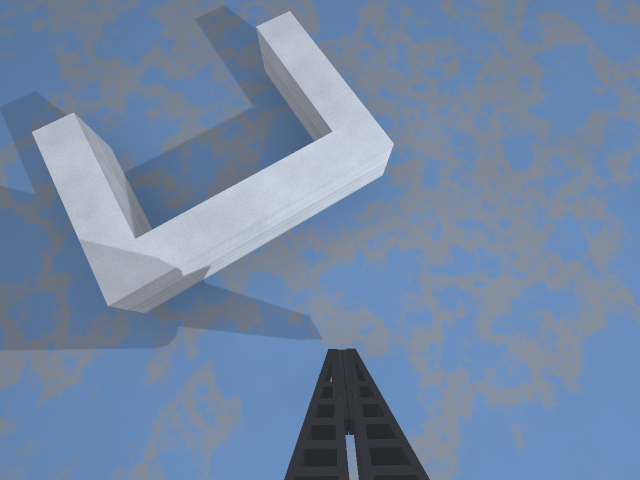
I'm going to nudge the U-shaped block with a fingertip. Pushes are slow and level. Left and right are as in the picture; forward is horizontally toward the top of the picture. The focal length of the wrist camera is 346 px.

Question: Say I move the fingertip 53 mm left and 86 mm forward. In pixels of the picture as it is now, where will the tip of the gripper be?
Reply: (242, 191)

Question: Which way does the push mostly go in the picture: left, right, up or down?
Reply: up

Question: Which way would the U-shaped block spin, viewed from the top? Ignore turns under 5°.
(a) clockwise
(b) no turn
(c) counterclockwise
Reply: b

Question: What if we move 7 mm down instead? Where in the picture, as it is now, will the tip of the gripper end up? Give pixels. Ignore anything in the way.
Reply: (341, 355)

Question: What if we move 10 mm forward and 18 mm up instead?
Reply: (343, 333)
